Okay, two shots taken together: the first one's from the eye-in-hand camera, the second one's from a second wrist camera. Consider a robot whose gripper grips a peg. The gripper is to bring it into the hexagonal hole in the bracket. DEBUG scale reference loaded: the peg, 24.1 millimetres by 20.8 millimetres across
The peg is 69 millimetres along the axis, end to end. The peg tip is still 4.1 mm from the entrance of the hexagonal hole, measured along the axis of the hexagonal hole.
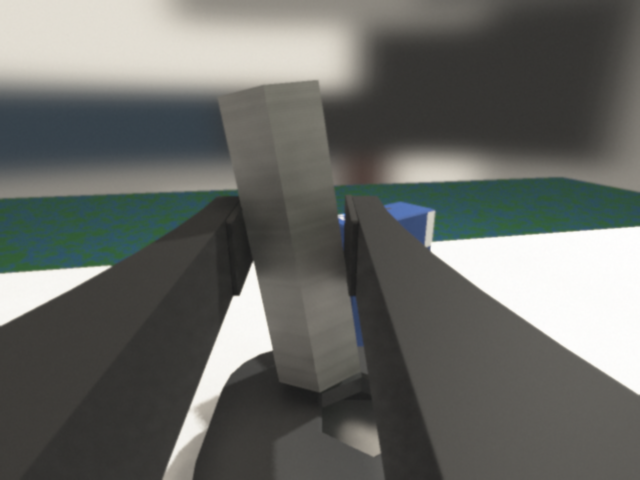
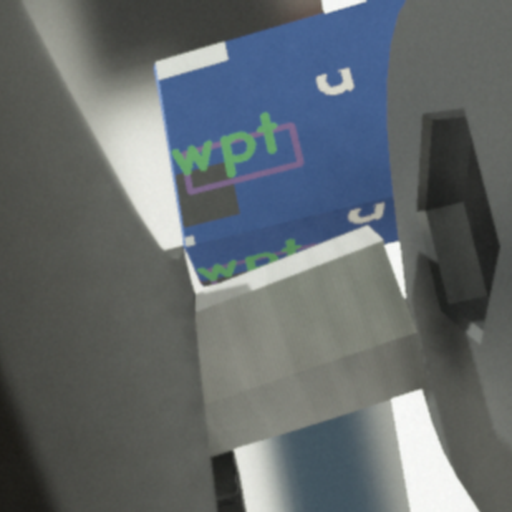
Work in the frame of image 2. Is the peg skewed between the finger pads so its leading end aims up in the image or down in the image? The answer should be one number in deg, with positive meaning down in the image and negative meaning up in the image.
-9
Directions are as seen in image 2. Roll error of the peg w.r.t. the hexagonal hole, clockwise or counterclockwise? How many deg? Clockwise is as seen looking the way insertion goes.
0°
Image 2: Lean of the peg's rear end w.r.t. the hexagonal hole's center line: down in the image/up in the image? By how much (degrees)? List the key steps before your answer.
Leading end at (396, 305)
20 mm back along its center line: (258, 354)
If it were straight, that would be at (252, 336)
The difference has a component of 19.3 px down in the image
At about 7.0 px/mm, that's 19.3 / 7.0 = 2.8 mm
Its rear end leans asin(2.8 / 20) = 8° that way, so its leading end points up in the image
Final answer: Down, 8°
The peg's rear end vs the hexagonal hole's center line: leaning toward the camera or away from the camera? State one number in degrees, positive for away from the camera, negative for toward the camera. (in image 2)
5
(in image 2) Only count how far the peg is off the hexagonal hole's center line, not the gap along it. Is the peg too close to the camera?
No.
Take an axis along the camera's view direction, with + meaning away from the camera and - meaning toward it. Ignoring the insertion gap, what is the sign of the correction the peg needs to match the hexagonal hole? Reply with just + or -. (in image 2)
-
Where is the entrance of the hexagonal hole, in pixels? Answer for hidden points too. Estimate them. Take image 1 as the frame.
(367, 408)
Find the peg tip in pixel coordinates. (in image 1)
(319, 362)
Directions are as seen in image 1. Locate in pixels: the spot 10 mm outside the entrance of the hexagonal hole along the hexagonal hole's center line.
(368, 374)
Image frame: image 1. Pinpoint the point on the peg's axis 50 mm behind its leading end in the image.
(286, 176)
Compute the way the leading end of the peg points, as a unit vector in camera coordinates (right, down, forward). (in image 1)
[0.15, 0.95, 0.28]
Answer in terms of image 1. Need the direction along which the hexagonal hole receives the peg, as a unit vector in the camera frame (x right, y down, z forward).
[0.00, 0.95, 0.32]
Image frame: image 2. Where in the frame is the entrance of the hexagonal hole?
(450, 225)
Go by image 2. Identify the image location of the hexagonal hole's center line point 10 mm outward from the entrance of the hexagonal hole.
(358, 247)
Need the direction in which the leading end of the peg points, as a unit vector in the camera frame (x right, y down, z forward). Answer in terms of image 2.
[0.92, -0.32, -0.24]
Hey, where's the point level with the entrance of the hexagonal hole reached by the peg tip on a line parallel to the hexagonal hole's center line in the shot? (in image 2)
(427, 298)
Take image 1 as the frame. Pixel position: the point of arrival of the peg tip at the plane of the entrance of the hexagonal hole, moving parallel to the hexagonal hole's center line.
(319, 375)
